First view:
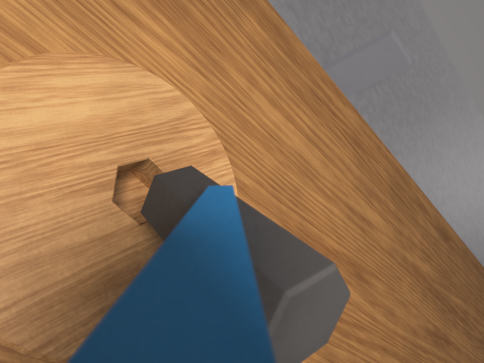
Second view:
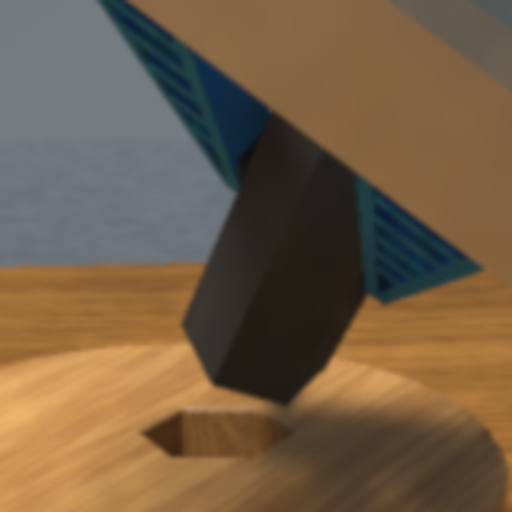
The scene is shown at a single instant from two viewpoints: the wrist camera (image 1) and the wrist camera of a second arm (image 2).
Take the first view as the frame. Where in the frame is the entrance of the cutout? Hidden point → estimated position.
(146, 190)

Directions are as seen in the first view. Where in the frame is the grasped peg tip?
(176, 199)

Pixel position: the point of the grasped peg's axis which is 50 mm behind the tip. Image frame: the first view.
(236, 254)

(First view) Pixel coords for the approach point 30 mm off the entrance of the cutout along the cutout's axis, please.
(176, 175)

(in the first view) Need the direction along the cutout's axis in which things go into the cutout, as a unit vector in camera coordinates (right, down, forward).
[-0.66, 0.23, 0.71]

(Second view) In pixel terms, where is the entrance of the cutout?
(215, 430)

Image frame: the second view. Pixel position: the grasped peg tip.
(253, 349)

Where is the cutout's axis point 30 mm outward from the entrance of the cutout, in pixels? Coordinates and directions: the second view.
(215, 308)

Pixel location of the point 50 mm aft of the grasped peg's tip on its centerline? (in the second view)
(330, 192)

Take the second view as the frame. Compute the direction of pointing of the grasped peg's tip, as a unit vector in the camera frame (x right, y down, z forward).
[-0.37, 0.58, 0.73]

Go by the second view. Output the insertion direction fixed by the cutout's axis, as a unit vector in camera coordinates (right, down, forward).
[-0.04, 0.92, 0.38]

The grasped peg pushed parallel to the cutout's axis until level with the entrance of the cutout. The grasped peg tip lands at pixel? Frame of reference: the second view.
(252, 438)

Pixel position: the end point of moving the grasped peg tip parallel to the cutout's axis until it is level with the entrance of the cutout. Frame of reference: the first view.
(154, 207)

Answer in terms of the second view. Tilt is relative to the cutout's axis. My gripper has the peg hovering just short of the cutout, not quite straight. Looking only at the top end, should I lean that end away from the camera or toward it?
Away from the camera.

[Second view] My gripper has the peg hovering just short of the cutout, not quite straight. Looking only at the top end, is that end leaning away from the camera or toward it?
Toward the camera.

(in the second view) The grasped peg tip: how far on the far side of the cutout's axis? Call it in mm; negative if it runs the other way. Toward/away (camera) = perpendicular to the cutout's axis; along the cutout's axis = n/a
-4.5

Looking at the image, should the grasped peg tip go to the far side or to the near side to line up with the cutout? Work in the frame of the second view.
Far side

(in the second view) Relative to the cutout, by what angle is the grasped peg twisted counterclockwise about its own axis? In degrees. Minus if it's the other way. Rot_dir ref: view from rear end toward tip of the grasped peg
1.1

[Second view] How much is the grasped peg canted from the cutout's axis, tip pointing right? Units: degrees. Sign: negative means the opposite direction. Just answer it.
-17.5

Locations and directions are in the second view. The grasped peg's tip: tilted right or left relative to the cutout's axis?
Left

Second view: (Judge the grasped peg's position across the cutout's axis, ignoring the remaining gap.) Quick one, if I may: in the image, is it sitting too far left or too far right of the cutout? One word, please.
right

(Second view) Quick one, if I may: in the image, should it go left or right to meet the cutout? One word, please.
left

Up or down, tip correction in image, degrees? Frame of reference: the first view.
Down 29.5°

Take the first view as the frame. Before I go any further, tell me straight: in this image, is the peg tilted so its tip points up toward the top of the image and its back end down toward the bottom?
Yes
